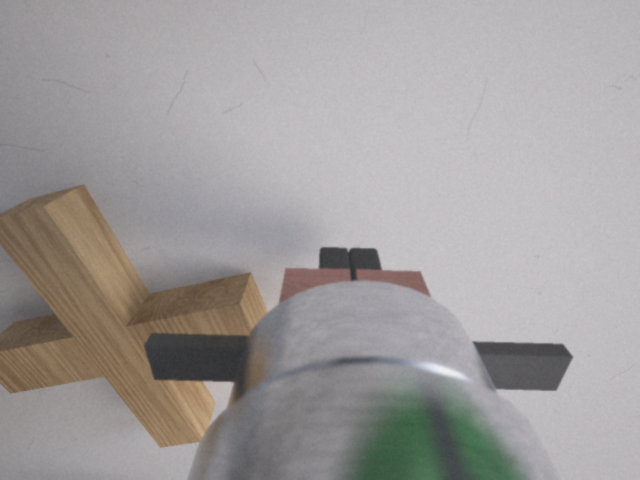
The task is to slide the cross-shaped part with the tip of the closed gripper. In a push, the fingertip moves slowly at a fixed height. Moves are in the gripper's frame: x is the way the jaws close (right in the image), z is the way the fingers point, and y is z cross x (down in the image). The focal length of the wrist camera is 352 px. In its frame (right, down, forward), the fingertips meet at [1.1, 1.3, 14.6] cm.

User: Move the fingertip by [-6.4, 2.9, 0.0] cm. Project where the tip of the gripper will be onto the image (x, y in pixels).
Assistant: [202, 321]

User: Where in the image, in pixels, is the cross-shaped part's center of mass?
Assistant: [127, 334]

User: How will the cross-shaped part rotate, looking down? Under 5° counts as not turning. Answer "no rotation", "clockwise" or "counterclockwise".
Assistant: no rotation

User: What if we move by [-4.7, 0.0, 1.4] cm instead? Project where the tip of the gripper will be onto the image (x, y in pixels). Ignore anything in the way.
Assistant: [241, 250]

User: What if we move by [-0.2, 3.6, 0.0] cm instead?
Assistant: [338, 335]

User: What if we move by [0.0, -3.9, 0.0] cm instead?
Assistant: [352, 179]
